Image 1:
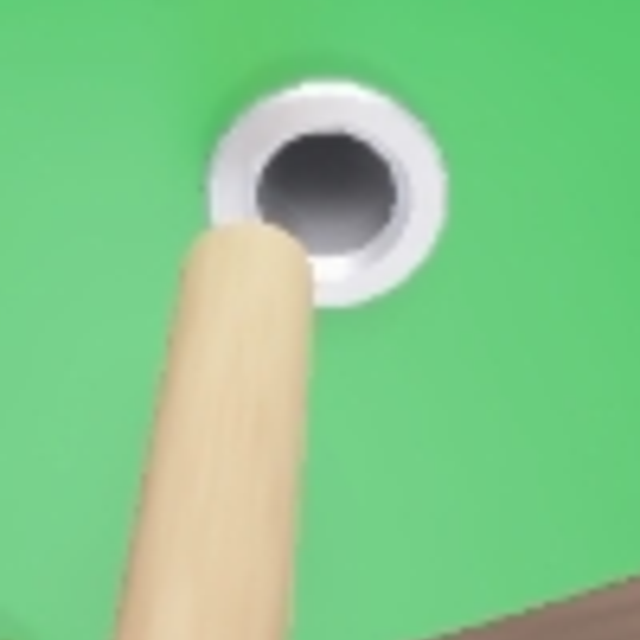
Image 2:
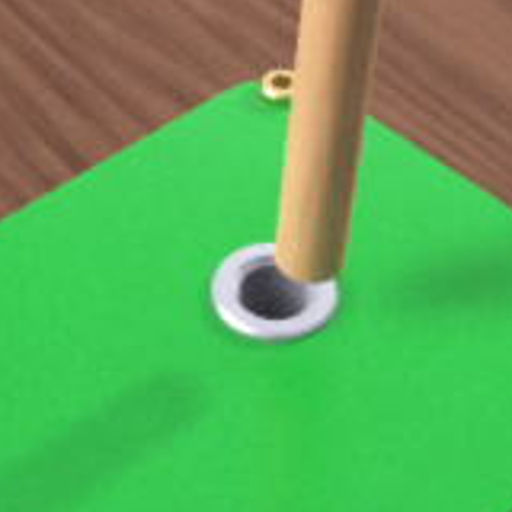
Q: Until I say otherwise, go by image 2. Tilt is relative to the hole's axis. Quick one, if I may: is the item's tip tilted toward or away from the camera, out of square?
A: Away
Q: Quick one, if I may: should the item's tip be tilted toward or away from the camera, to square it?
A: Toward
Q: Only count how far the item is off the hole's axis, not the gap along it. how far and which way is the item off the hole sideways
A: 4 mm right
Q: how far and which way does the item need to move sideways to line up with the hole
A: 4 mm left
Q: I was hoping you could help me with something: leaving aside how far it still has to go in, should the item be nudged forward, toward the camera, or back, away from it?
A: back
